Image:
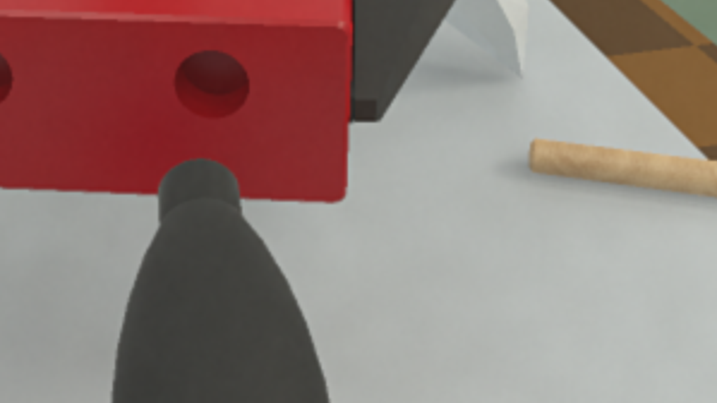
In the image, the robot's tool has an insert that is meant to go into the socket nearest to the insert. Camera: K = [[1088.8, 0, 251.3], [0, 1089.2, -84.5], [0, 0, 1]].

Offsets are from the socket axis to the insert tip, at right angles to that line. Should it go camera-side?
No.

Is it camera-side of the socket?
Yes.

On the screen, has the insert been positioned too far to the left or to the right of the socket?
It has been positioned too far to the right.

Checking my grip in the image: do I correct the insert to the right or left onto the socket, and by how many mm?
Left, 1.3 mm

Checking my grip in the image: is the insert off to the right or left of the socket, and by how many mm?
Right, 1.3 mm

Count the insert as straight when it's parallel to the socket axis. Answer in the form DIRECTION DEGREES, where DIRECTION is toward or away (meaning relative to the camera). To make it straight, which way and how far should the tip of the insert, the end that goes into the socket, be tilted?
away 5

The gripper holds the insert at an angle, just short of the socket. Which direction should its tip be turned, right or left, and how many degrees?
Right, 12 degrees

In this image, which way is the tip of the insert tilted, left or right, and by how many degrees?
Left, 12 degrees

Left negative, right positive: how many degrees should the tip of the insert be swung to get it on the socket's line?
12°
